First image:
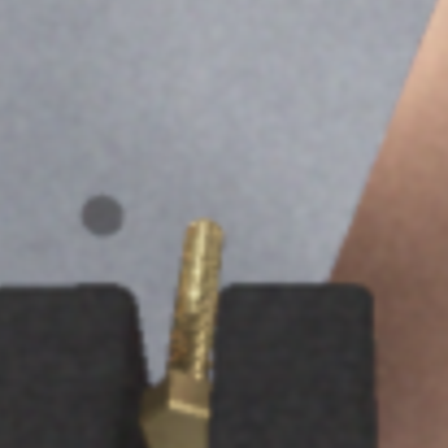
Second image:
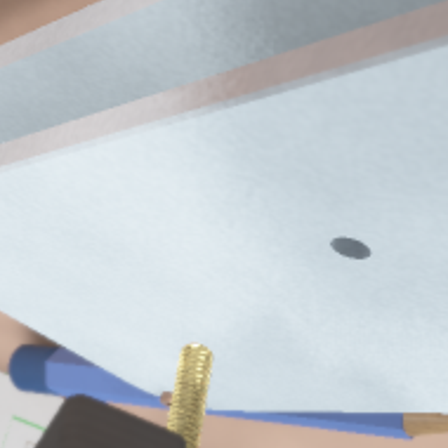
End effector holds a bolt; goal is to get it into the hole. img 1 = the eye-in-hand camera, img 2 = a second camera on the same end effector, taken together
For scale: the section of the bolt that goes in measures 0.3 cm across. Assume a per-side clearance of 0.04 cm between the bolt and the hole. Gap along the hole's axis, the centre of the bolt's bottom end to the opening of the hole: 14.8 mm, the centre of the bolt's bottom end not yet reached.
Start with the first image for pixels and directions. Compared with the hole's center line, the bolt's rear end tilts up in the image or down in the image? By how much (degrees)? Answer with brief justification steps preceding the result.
Tip at [204, 233]
20 mm back along its center line: [181, 414]
If it were straight, that would be at [170, 302]
The difference has a component of 119.4 px down in the image
At about 15.64 px/mm, that's 119.4 / 15.64 = 7.6 mm
Its rear end leans asin(7.6 / 20) = 22° that way, so its tip points up in the image
Final answer: Down, 22 deg

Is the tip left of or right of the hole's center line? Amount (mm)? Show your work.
Tip at [204, 233], hole at [102, 216]
Gap along the axis ≈ 14.8 mm
Pushed straight in, it lands at [222, 198]
Its miss has a component of 120.5 px right
Scale that way ≈ 11.36 px/mm
Offset = 120.5 / 11.36 = 10.6 mm
Final answer: Right, 10.6 mm

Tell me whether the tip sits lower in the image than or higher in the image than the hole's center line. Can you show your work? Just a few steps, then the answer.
Tip at [204, 233], hole at [102, 216]
Gap along the axis ≈ 14.8 mm
Pushed straight in, it lands at [222, 198]
Its miss has a component of 16.1 px up in the image
Scale that way ≈ 11.25 px/mm
Offset = 16.1 / 11.25 = 1.4 mm
Final answer: Higher
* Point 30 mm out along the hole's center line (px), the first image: [19, 306]
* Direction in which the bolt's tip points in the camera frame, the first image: [0.00, -0.68, 0.73]
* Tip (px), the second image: [197, 353]
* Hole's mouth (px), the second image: [350, 248]
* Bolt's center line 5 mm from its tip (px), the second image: [189, 399]
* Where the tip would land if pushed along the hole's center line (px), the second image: [244, 200]
